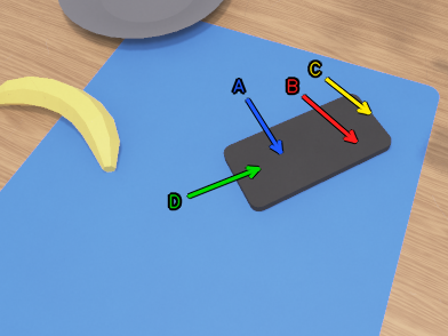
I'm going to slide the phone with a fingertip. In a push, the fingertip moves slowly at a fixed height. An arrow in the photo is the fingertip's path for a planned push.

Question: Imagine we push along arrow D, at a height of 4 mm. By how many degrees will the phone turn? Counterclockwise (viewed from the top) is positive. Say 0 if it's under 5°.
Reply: 0
